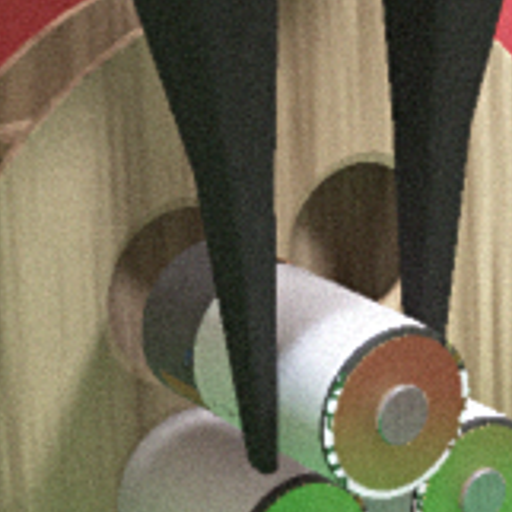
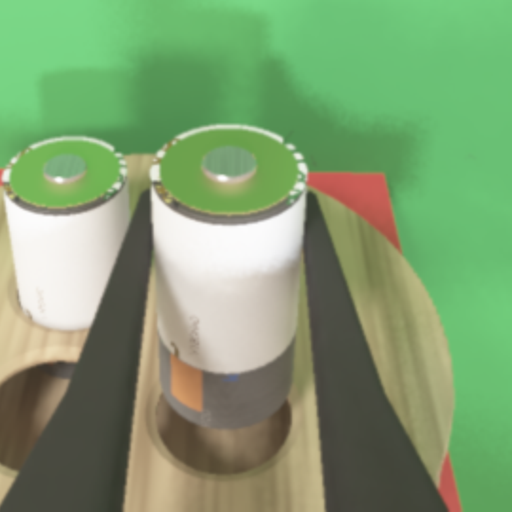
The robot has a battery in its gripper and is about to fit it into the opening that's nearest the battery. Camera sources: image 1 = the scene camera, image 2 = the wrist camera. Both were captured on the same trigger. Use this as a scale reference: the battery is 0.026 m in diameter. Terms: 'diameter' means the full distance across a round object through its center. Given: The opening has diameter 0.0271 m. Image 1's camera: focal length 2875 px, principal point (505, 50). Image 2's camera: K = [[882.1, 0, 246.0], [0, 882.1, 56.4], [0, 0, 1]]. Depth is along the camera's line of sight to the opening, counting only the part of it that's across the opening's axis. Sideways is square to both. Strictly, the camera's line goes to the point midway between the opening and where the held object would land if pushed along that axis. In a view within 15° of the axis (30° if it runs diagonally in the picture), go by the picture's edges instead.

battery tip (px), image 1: (210, 316)
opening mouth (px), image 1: (183, 290)
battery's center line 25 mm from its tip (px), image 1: (300, 363)
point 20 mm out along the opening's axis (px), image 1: (253, 325)
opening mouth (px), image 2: (224, 409)
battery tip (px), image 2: (226, 373)
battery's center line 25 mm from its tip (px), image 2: (227, 278)
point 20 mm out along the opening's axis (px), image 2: (225, 337)
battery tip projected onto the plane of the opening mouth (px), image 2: (226, 401)
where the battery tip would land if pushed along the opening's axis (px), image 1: (182, 302)
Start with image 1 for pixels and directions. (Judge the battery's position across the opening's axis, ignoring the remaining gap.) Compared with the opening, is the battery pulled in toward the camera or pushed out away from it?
Pushed out
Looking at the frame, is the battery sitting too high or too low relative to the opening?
Too low
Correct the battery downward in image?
No
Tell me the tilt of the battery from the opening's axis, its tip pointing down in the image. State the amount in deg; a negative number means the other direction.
0
